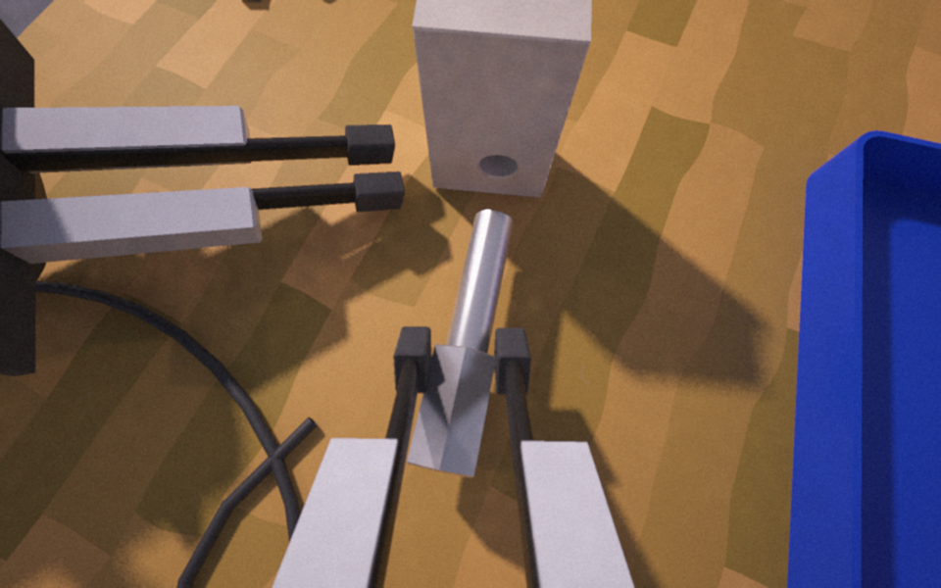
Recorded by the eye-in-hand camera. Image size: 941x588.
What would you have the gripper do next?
Tilt the gripped peg's back end 6 deg right, pivoting on its leading end. Shift the gripped peg 1 mm toward the camera. Then slide it straight in.
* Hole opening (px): (498, 167)
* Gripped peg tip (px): (494, 220)
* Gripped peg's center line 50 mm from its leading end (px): (465, 354)
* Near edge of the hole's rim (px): (499, 156)
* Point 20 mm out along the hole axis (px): (494, 215)
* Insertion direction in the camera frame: [0.10, -0.95, 0.30]
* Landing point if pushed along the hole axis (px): (498, 168)
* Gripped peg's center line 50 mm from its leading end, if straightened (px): (481, 357)
